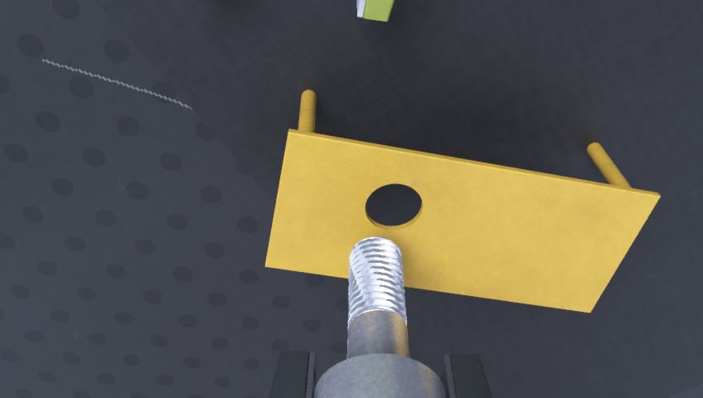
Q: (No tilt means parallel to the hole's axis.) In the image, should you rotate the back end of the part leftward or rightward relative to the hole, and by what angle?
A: Rightward, 2°

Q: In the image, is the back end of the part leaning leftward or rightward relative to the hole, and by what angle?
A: Leftward, 2°

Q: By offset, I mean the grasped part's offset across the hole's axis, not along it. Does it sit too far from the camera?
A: Yes.

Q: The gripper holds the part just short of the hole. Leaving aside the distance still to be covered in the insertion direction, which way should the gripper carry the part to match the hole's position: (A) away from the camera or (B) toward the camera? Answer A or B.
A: B

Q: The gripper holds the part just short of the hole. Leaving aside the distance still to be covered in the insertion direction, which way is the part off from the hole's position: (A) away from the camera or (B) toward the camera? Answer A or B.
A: A

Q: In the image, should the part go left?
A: No
